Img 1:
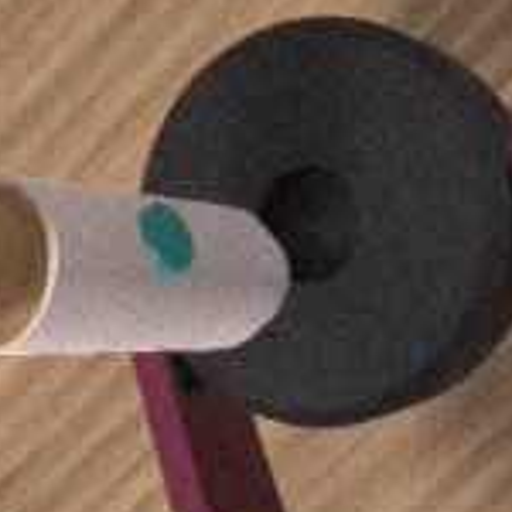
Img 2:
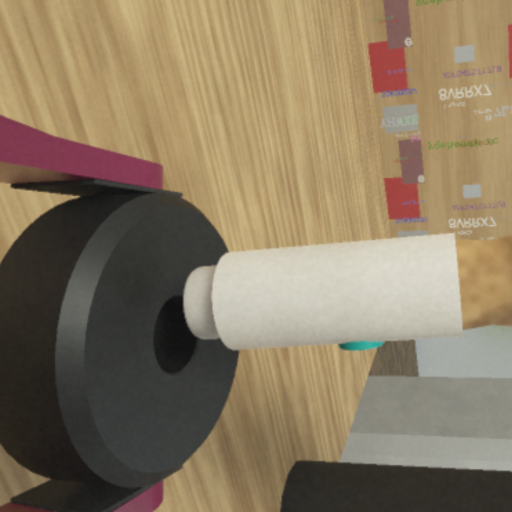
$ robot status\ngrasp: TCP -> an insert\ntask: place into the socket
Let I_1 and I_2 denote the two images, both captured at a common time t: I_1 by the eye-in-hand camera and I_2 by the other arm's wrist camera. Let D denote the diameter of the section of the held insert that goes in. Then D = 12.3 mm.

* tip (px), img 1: (247, 278)
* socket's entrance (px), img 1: (307, 224)
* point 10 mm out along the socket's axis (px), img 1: (271, 223)
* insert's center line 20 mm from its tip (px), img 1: (144, 272)
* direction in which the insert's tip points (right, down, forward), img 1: [0.43, 0.18, 0.88]
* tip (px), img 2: (200, 302)
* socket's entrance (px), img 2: (179, 334)
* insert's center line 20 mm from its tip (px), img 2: (315, 294)
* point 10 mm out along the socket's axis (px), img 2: (229, 335)
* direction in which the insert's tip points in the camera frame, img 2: [-0.99, 0.08, 0.15]
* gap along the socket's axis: 7.4 mm
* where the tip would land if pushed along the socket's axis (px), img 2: (162, 302)
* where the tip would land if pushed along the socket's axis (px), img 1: (274, 276)
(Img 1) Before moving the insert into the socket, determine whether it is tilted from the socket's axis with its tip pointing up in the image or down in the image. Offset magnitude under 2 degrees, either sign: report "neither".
down
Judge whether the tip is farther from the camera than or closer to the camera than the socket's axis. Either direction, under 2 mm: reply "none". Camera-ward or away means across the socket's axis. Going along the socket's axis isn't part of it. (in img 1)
farther
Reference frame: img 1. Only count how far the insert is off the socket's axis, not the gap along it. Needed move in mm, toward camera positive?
4.5 mm
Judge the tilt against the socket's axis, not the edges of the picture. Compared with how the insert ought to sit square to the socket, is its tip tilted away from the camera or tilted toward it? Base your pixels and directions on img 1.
Toward it
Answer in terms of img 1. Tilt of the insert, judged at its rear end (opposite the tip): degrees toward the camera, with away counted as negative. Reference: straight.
-5°
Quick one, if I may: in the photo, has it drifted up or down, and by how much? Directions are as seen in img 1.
Down, 6.5 mm
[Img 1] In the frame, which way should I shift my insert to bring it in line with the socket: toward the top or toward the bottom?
top
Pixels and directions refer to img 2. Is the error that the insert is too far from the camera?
No
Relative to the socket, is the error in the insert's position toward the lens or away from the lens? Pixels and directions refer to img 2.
Toward the lens
